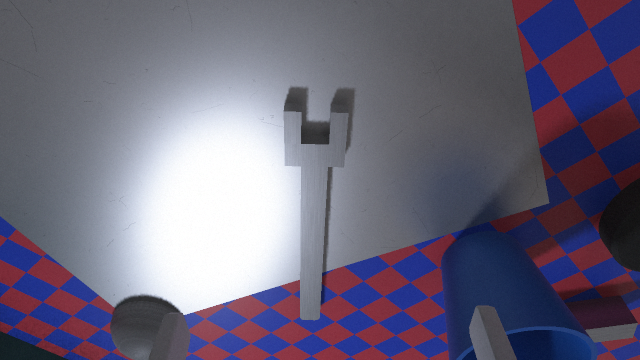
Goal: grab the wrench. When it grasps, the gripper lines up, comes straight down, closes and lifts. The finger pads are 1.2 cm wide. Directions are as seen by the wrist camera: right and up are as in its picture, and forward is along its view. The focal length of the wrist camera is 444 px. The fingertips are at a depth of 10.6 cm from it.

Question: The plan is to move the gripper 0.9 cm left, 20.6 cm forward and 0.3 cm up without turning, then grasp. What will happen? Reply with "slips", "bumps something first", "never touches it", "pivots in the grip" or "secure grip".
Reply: secure grip

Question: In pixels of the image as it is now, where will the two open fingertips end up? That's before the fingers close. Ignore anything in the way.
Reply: (261, 224) and (358, 222)

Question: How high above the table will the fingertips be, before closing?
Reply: 0.3 cm

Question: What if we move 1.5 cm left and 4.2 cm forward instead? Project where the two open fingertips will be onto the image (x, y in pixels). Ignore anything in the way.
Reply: (177, 283) and (382, 278)

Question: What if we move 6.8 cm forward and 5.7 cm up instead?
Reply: (238, 122) and (412, 117)
